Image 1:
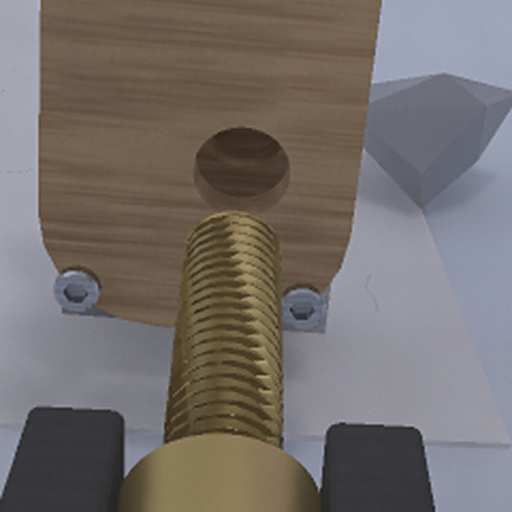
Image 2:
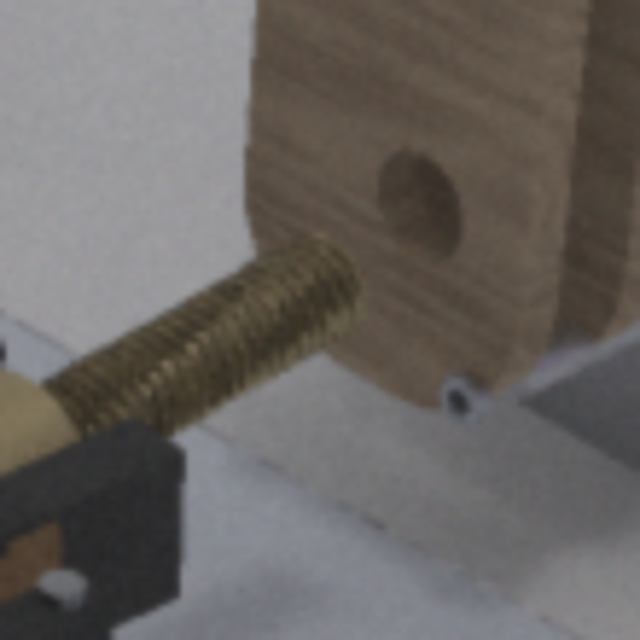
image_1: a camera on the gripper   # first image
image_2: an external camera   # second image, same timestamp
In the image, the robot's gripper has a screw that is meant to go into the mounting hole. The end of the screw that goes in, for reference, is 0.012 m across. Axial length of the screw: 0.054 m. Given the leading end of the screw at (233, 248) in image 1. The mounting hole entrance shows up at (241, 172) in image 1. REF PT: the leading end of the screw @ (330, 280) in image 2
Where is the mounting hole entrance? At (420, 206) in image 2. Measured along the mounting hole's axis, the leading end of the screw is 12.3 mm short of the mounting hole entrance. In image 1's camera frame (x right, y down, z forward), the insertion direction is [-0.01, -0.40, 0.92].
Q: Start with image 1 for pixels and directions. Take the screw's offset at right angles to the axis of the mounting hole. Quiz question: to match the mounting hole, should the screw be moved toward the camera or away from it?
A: Toward it
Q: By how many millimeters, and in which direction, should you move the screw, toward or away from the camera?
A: 5 mm toward the camera
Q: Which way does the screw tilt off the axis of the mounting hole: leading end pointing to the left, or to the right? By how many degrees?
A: Left, 0.4°
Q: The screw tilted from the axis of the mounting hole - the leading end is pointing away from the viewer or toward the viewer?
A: Toward
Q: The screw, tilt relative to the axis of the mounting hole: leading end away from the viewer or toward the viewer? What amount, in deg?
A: Toward, 6.2°
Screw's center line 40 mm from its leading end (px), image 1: (220, 492)
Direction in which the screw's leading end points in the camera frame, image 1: [-0.01, -0.50, 0.87]
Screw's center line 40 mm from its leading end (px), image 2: (48, 443)
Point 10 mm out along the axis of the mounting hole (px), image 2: (352, 236)
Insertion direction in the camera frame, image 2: [0.76, -0.36, 0.54]
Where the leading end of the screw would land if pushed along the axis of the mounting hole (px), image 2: (413, 243)
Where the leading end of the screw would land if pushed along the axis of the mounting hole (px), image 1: (235, 204)
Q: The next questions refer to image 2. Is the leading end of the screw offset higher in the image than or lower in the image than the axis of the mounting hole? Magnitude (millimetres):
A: Lower, 3 mm
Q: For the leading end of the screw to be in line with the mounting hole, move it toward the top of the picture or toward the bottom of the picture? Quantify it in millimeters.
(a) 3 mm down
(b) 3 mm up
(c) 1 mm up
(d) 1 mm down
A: b
